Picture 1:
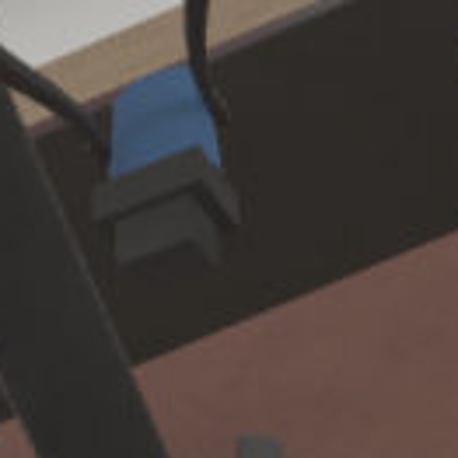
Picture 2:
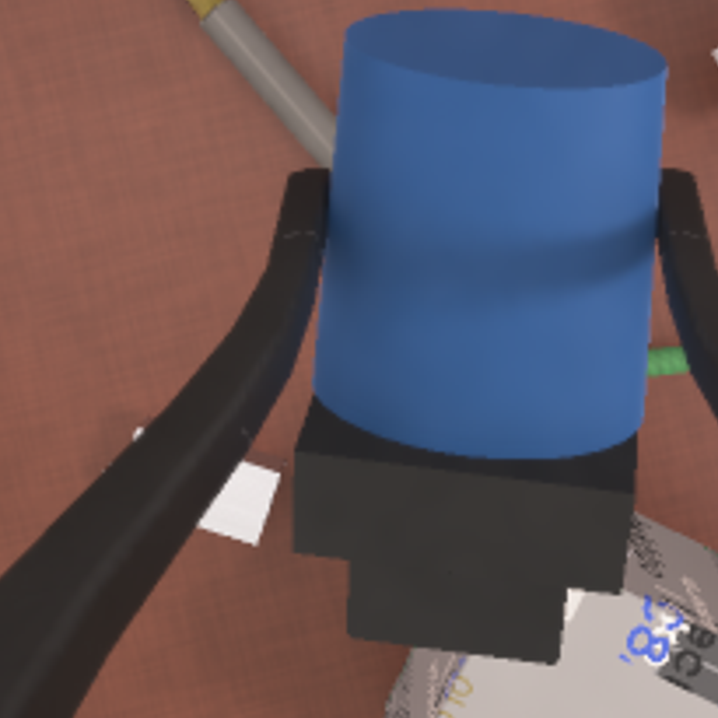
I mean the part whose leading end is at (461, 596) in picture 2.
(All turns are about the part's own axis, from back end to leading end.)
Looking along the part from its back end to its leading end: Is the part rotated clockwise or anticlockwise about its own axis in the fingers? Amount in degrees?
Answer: clockwise, 6°
